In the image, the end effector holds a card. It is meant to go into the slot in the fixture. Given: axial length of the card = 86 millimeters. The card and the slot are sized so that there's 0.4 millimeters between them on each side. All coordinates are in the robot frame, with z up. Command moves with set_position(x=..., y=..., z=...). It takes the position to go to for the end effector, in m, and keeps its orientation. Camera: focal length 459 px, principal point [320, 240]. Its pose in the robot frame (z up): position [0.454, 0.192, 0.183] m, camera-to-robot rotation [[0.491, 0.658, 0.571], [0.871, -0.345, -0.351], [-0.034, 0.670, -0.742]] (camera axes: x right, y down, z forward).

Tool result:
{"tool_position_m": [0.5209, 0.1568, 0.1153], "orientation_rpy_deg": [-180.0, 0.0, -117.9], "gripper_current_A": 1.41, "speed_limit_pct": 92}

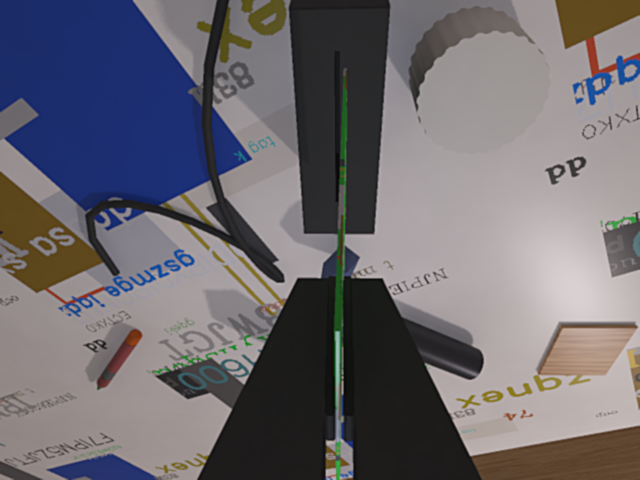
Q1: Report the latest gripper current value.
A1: 1.41 A
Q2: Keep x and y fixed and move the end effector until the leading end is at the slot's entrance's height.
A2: set_position(x=0.5209, y=0.1568, z=0.1039)
